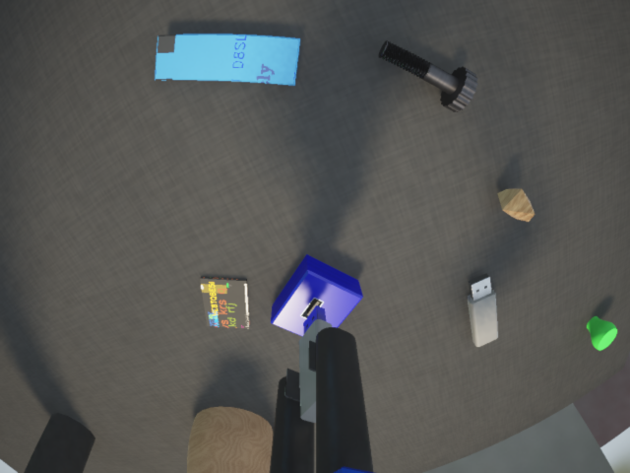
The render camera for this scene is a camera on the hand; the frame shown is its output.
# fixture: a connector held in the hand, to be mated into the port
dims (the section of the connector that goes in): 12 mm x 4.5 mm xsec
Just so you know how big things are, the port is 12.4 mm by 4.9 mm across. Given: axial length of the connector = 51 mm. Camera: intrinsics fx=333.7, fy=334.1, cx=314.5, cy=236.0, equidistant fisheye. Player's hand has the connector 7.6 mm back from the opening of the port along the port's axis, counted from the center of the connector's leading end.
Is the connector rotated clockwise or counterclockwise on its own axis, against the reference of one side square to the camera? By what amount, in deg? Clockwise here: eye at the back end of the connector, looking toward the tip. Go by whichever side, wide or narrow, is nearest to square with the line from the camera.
Clockwise, 34°
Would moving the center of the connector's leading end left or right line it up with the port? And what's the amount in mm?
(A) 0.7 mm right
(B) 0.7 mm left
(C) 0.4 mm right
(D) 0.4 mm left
B
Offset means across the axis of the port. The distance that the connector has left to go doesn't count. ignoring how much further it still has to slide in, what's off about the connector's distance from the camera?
it's too close
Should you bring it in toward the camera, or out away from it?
Out away from it
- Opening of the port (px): (311, 309)
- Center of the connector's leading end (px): (313, 315)
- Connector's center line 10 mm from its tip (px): (315, 330)
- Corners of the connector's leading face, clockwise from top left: (316, 304), (325, 308), (311, 326), (303, 322)
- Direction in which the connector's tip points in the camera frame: [-0.05, -0.43, 0.90]
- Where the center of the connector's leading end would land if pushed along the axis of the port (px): (313, 305)
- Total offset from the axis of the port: 2.2 mm
